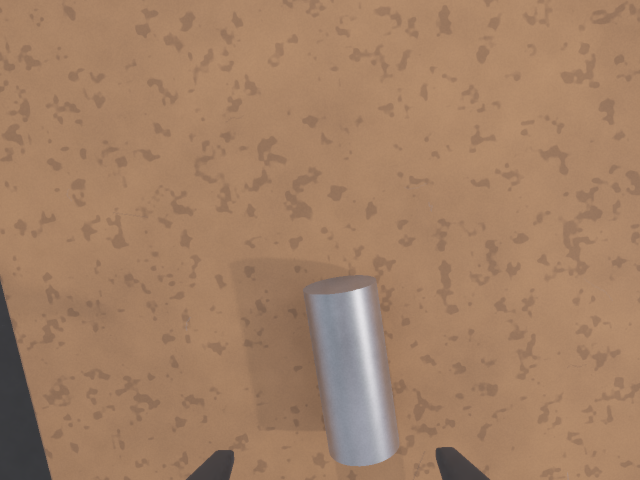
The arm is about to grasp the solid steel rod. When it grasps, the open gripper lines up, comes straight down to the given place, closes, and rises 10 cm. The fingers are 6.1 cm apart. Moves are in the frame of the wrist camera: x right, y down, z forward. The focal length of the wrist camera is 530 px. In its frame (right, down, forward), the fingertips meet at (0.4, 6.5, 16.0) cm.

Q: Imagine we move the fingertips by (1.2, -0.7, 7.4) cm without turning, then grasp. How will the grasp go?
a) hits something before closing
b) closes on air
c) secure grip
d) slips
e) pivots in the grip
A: c

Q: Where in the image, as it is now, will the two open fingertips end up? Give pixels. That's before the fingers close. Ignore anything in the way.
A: (289, 372) and (427, 369)

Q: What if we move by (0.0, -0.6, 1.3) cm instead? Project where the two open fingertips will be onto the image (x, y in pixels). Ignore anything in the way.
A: (240, 420) and (426, 418)

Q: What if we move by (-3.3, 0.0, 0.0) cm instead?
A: (124, 456) and (325, 453)

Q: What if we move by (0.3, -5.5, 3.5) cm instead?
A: (258, 269) and (423, 265)

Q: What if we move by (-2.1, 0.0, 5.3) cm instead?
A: (204, 402) and (355, 400)

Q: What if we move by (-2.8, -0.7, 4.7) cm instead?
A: (181, 388) and (337, 386)

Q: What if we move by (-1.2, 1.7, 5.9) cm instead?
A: (229, 439) and (376, 437)

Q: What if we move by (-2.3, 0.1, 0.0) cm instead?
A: (157, 460) and (358, 457)
